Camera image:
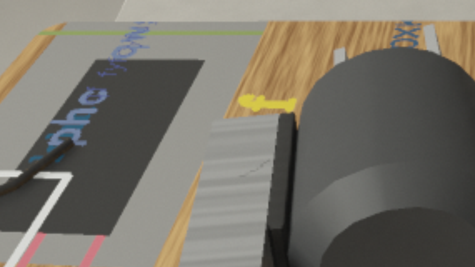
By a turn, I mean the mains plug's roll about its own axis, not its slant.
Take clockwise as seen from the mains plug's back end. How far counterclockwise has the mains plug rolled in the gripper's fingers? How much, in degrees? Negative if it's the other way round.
11
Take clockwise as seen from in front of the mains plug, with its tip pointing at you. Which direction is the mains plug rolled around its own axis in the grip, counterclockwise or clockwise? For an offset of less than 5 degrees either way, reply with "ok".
Clockwise
